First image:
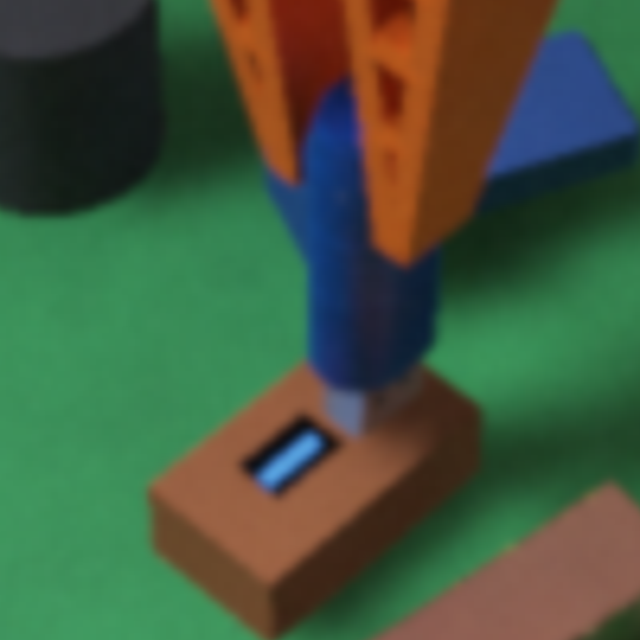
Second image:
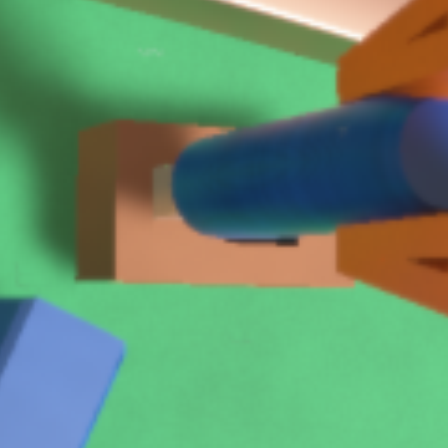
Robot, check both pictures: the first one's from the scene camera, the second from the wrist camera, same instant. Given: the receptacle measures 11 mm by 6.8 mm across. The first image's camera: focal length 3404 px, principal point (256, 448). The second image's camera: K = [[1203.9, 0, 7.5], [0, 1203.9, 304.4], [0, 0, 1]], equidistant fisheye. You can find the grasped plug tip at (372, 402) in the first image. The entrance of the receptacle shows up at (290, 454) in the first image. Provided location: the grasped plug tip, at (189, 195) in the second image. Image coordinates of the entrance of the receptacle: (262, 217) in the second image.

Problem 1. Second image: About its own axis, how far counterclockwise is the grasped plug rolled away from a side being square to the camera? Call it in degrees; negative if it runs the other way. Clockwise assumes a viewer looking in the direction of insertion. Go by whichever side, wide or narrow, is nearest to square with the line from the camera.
-11
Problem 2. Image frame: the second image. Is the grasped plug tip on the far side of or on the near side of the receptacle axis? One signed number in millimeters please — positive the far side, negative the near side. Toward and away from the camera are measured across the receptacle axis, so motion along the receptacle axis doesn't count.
-10.7
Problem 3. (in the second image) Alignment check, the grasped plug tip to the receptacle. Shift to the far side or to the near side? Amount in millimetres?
10.7 mm to the far side
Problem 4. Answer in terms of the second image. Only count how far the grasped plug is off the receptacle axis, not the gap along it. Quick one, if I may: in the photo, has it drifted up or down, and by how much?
Up, 3.9 mm
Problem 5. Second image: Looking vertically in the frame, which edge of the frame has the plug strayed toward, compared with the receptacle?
The top edge
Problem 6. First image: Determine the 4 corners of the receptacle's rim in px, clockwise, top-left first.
(235, 466), (303, 410), (346, 443), (278, 499)
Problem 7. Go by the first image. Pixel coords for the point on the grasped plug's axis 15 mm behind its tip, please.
(373, 319)
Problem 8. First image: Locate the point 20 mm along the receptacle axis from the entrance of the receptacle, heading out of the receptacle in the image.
(289, 344)
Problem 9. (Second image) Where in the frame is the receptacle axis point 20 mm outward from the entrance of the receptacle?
(353, 208)
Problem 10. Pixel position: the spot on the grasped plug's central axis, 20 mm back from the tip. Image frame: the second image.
(276, 182)
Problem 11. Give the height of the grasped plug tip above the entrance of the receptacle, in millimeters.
1.3
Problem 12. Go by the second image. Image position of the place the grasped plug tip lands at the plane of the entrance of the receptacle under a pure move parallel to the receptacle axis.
(185, 195)
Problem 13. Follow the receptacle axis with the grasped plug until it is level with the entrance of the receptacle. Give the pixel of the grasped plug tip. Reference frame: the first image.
(372, 409)
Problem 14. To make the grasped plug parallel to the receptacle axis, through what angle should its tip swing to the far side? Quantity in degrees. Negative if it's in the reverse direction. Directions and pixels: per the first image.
0
